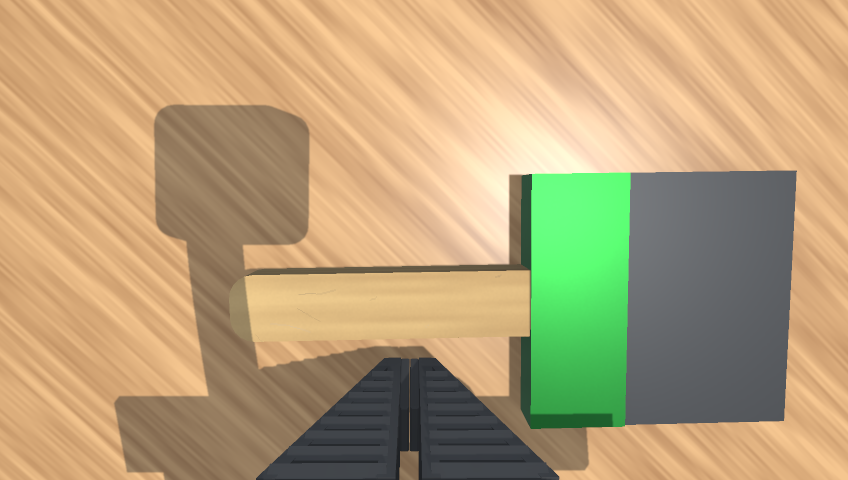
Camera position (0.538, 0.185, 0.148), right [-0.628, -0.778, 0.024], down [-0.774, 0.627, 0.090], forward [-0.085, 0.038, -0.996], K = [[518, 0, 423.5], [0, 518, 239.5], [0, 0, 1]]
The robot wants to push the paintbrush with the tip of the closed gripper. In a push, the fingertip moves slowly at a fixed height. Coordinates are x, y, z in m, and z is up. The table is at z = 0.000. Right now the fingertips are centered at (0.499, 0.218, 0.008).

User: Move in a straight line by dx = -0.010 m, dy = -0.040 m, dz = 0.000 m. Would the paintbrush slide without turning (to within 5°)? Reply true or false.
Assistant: true

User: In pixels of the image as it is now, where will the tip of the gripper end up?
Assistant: (543, 316)

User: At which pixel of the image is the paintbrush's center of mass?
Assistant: (570, 298)

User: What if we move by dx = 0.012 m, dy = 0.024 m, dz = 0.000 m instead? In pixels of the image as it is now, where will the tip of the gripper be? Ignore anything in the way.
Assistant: (315, 399)

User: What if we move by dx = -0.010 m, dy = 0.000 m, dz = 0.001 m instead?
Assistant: (434, 407)
